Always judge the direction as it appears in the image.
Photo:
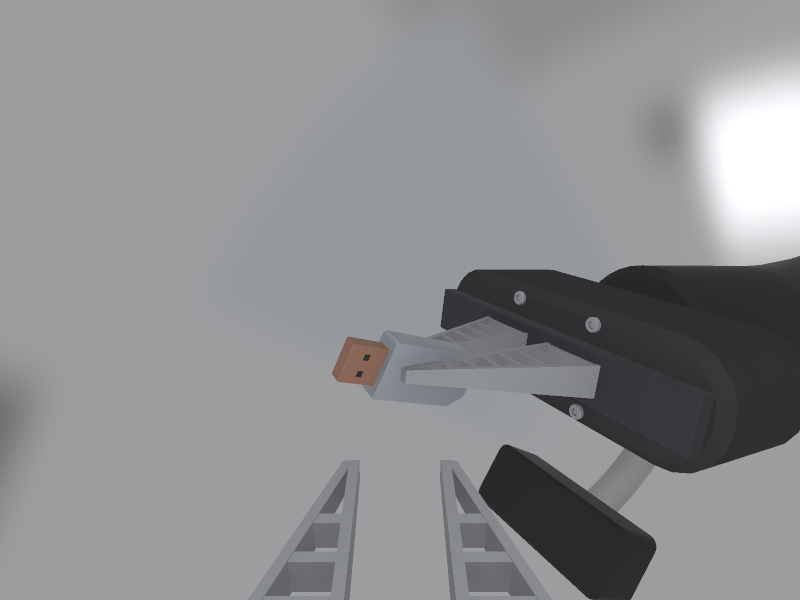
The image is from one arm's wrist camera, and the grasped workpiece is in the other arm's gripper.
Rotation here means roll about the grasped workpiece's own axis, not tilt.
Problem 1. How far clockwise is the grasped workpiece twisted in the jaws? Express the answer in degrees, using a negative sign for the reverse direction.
10
